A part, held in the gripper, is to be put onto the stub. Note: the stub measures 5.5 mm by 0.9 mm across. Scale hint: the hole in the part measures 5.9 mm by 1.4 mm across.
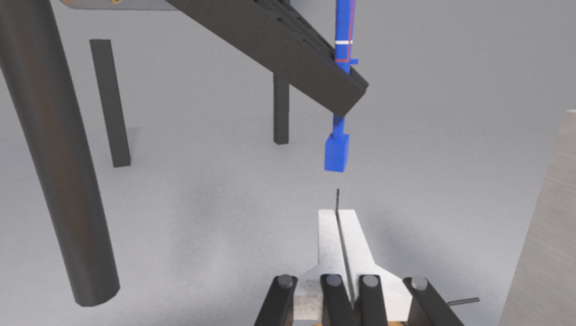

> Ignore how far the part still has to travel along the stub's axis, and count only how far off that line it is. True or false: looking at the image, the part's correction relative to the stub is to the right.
True
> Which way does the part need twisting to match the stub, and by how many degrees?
Counterclockwise, 9°
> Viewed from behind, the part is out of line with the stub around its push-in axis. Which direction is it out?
Clockwise
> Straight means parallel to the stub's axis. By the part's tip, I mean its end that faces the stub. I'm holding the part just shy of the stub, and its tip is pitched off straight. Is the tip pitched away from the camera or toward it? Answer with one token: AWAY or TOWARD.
TOWARD
